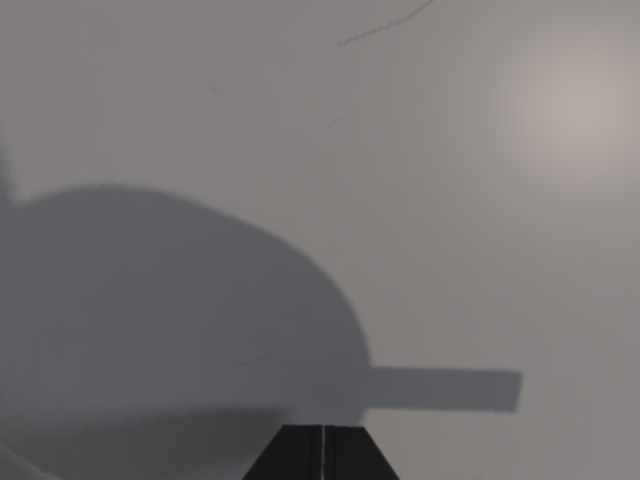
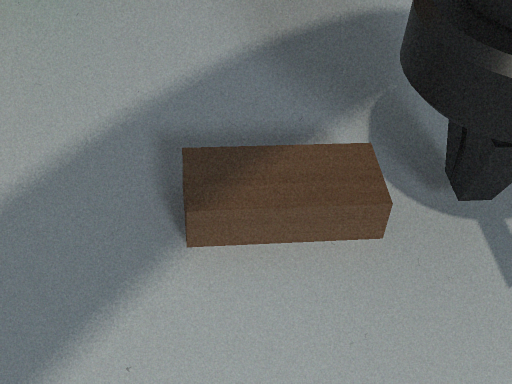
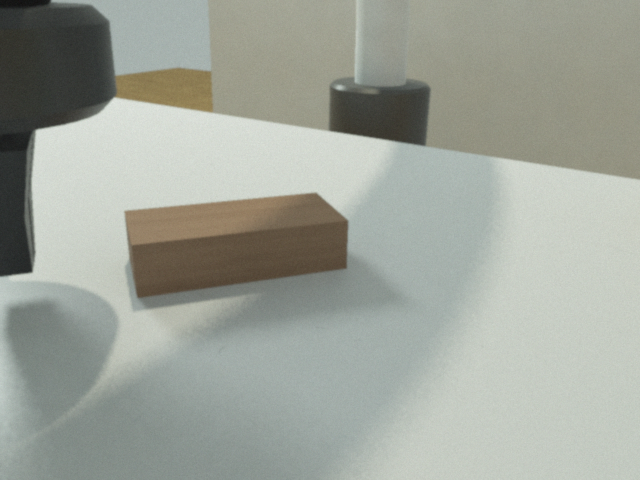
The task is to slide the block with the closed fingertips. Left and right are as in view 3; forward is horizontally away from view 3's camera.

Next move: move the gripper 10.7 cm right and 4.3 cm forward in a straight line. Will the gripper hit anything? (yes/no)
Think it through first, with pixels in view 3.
Path of the gripper's tip: [12, 266] to [329, 226]
Height above the table: 0.9 cm to 0.9 cm
After 3.1 cm, a finger hits the block at [129, 227].
Answer: yes
